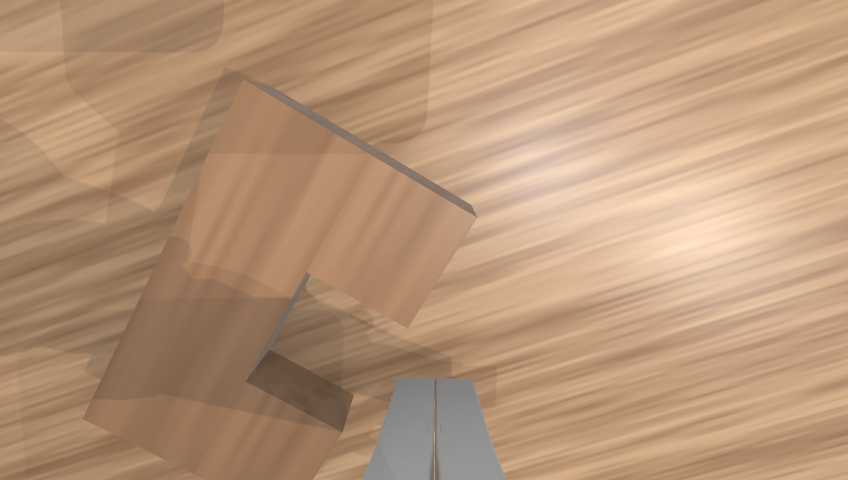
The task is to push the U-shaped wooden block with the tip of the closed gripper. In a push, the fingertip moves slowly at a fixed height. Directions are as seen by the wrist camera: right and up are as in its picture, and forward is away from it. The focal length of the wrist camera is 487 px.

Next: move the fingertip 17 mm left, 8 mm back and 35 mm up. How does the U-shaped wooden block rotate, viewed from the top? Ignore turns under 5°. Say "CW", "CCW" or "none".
CCW
